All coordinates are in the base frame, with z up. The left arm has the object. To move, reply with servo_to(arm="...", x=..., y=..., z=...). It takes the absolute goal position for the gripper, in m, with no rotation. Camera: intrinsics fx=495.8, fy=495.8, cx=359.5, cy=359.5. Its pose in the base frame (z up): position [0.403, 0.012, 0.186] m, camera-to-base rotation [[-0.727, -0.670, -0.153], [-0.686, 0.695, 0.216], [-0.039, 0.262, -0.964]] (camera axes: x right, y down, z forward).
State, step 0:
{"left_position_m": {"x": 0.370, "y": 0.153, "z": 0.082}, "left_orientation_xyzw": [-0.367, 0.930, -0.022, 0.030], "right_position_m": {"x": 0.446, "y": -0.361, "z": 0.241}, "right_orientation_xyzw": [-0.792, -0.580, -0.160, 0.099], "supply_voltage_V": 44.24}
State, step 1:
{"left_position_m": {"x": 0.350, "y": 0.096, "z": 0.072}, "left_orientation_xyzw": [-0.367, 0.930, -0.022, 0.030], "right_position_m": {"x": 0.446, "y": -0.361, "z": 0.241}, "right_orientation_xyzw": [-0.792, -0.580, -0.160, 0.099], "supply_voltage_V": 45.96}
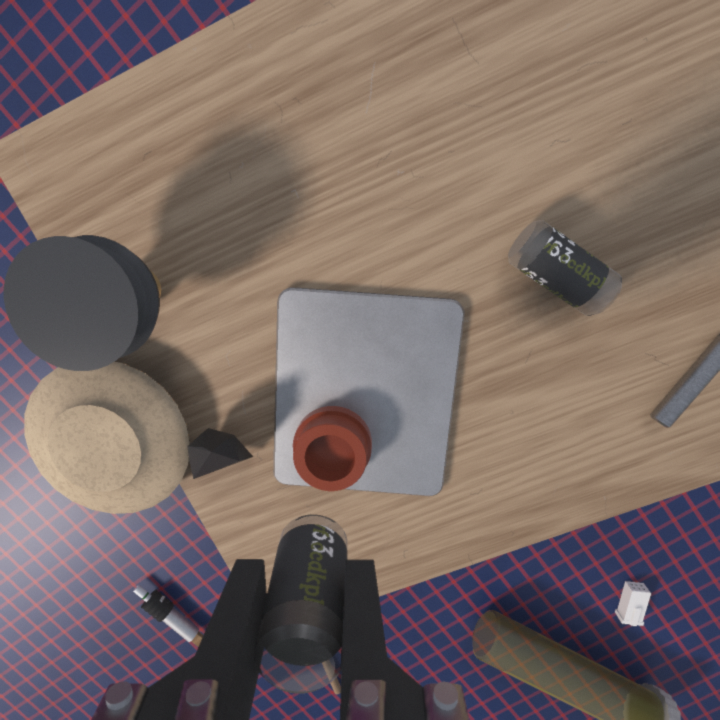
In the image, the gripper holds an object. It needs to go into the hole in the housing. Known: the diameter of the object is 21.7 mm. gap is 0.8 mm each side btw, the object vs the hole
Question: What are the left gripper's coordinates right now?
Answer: {"x": 0.350, "y": 0.096, "z": 0.072}
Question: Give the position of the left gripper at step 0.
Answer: {"x": 0.370, "y": 0.153, "z": 0.082}
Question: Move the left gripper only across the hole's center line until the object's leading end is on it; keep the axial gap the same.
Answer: servo_to(arm="left", x=0.347, y=0.101, z=0.072)
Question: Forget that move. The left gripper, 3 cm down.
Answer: servo_to(arm="left", x=0.350, y=0.096, z=0.042)
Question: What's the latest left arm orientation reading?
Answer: [-0.367, 0.930, -0.022, 0.030]
